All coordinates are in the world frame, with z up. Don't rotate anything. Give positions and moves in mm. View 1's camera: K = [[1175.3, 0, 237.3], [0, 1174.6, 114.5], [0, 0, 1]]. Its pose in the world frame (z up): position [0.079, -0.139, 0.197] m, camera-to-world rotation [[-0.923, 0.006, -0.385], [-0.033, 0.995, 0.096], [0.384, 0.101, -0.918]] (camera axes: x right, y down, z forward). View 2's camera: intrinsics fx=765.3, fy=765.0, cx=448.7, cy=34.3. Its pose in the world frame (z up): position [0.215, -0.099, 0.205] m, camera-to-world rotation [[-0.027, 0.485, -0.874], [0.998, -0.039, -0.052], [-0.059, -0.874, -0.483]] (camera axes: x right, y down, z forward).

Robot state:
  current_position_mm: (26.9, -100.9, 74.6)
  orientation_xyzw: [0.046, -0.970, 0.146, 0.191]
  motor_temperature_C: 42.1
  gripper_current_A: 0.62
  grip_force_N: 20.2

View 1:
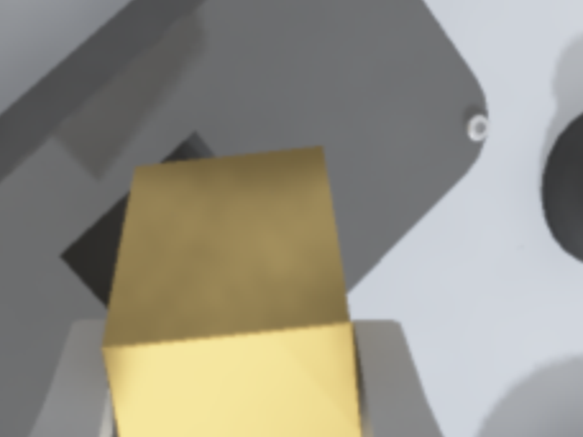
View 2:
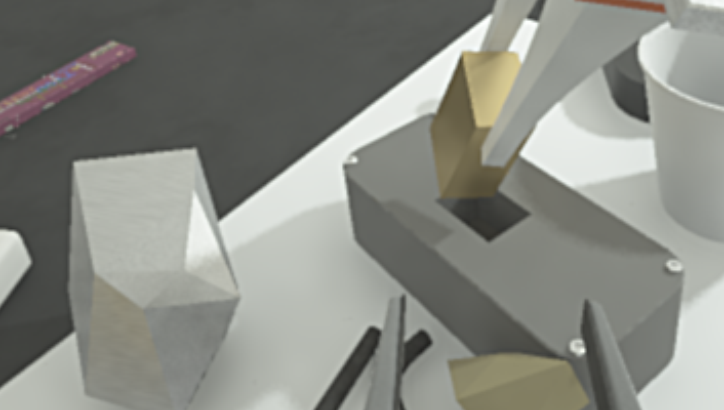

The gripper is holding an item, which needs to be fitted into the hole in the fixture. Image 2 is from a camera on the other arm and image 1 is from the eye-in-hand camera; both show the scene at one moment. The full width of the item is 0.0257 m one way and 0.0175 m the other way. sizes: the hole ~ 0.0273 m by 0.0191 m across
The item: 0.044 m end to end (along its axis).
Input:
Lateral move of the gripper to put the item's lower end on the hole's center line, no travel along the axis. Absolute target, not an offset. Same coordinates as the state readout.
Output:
(31.5, -94.4, 74.6)
